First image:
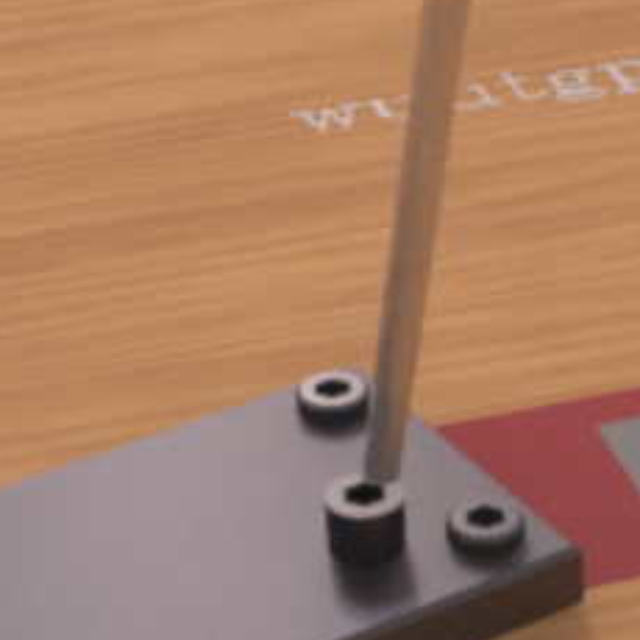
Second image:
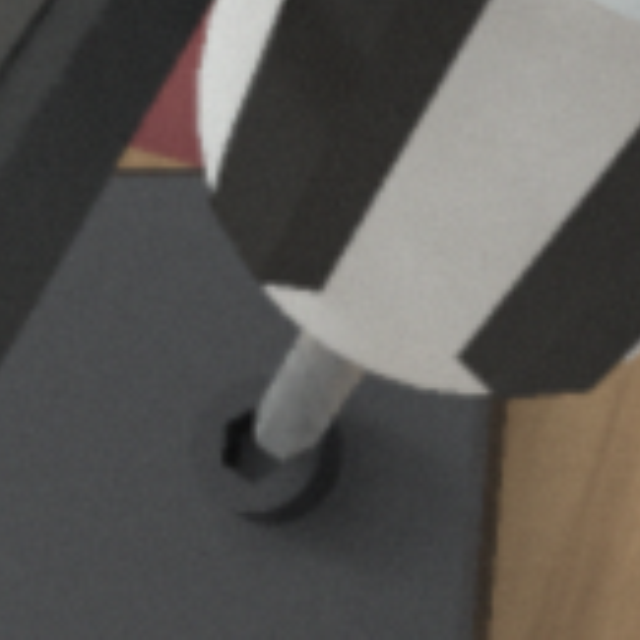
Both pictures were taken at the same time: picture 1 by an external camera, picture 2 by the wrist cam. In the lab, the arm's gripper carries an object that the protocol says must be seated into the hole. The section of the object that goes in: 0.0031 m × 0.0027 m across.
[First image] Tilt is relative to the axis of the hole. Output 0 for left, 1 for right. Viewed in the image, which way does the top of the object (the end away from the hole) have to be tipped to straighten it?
0

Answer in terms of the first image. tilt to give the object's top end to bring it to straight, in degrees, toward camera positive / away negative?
-15°

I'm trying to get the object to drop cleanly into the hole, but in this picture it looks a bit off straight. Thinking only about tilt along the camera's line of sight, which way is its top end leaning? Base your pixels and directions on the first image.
Toward the camera

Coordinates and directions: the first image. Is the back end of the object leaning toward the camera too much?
Yes

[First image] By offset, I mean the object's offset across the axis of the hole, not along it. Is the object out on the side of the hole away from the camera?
No

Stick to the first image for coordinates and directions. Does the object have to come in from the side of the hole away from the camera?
No

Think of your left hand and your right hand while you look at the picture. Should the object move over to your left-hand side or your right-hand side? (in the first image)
It should move over to the left-hand side.

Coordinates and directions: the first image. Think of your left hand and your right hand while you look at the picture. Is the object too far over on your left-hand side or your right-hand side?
It's too far over on the right-hand side.

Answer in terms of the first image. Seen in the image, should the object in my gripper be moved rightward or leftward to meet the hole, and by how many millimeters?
Leftward, 1.3 mm
